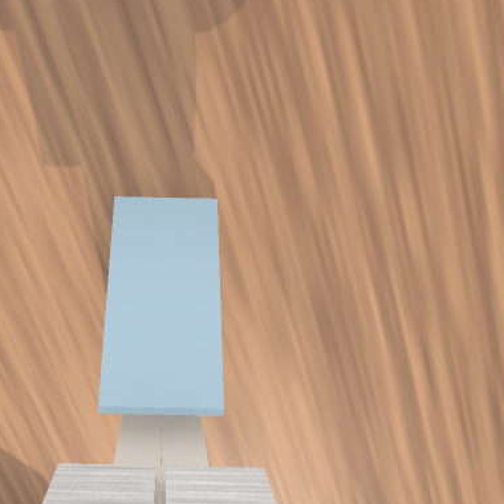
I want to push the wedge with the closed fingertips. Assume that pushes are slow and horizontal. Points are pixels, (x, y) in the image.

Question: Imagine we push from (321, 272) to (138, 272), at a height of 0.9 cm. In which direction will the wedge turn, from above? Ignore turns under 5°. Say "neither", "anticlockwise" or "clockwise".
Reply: anticlockwise
